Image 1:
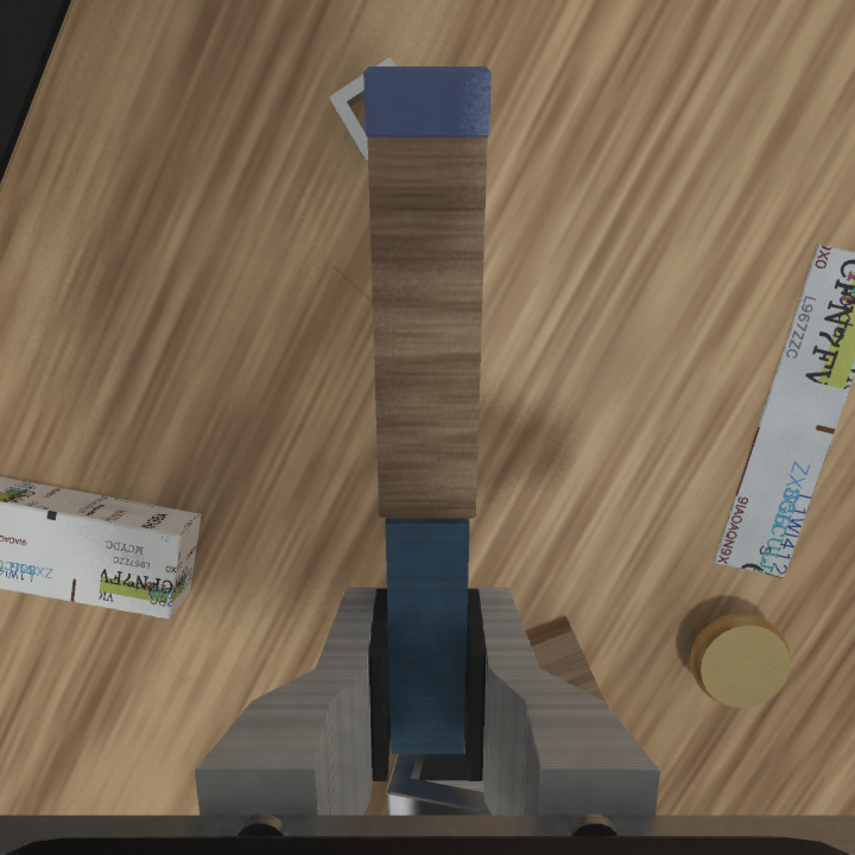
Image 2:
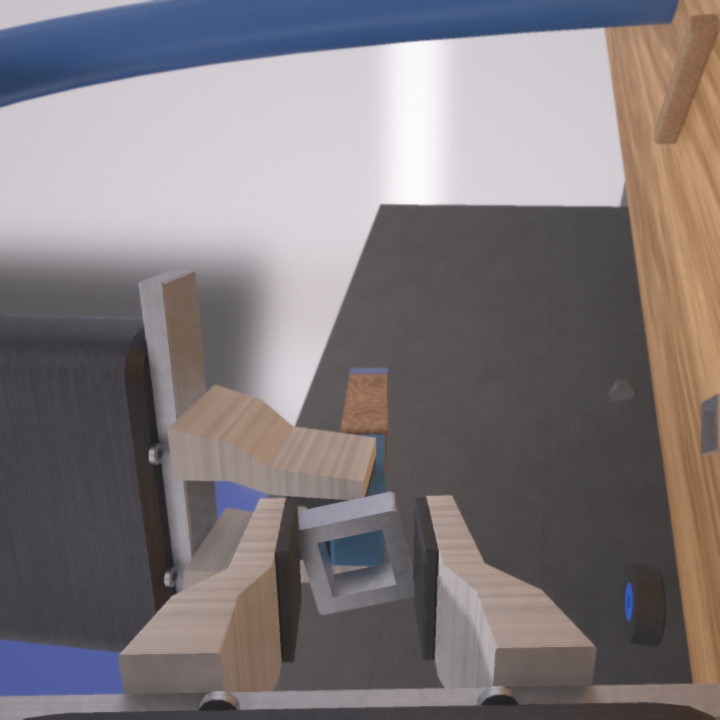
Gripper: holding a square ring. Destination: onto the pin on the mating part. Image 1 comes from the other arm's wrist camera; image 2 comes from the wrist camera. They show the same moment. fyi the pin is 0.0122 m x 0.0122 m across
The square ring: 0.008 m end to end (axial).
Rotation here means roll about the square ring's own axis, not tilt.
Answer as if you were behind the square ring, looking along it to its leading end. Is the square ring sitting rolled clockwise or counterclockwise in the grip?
Counterclockwise
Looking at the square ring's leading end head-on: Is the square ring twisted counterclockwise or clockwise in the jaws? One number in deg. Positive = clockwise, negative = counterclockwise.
12
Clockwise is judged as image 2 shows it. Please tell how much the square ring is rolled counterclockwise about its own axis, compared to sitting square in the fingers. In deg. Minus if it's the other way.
12
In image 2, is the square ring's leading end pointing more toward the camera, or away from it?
Away
